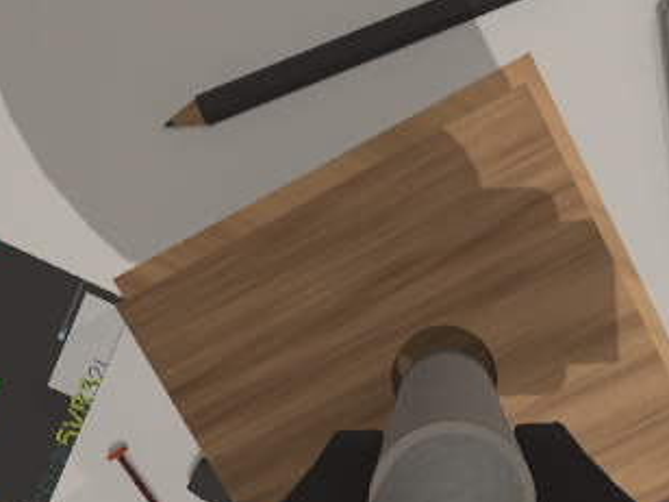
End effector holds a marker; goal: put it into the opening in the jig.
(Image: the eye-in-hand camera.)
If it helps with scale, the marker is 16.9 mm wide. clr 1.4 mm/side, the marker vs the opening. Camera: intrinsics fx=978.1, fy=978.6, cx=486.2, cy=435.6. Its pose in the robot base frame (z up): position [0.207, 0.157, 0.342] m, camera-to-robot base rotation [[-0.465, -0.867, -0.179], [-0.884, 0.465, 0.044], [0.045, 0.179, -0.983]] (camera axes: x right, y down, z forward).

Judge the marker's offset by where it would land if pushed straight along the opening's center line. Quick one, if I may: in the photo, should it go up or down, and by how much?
Up, 2.5 mm

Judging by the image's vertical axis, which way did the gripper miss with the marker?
Down

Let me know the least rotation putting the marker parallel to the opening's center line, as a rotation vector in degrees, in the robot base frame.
[0, 0, 0]

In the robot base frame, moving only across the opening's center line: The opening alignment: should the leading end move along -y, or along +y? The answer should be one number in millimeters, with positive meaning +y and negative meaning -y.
-0.8

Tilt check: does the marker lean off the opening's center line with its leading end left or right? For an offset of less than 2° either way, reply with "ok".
ok

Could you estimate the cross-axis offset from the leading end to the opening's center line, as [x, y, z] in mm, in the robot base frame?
[2.4, -0.8, 0.0]

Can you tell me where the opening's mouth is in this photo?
[444, 378]

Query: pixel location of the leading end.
[446, 394]

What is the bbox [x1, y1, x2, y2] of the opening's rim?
[391, 325, 497, 430]

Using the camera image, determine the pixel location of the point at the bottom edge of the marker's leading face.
[447, 435]

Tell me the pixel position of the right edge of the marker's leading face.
[487, 394]

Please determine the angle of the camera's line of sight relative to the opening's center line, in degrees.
6.9°

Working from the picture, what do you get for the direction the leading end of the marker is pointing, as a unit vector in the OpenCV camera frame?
[-0.05, -0.18, 0.98]

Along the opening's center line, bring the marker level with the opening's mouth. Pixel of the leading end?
[446, 391]

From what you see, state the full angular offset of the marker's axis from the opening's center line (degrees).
0.2°
